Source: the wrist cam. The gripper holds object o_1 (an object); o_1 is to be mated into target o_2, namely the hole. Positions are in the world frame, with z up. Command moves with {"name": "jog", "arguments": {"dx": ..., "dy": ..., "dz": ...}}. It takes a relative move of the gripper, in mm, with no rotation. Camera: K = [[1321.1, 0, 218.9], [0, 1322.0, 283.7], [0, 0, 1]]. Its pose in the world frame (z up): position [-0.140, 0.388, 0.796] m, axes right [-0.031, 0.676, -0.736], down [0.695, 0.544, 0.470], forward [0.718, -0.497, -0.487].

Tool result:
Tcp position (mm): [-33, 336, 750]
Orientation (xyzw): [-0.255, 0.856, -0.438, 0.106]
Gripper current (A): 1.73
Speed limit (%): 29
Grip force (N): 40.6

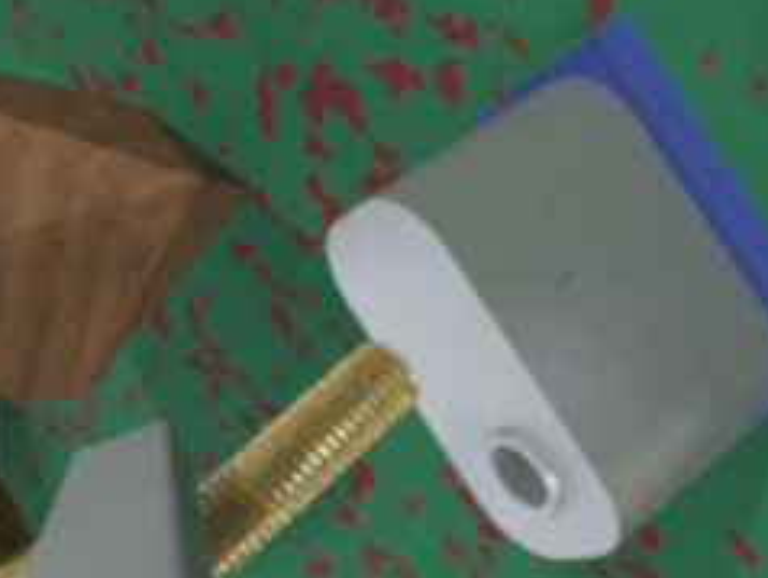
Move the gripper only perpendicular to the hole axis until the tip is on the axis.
{"name": "jog", "arguments": {"dx": 18, "dy": 11, "dz": -1}}

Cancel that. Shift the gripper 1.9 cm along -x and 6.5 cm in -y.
{"name": "jog", "arguments": {"dx": -19, "dy": -65, "dz": 0}}
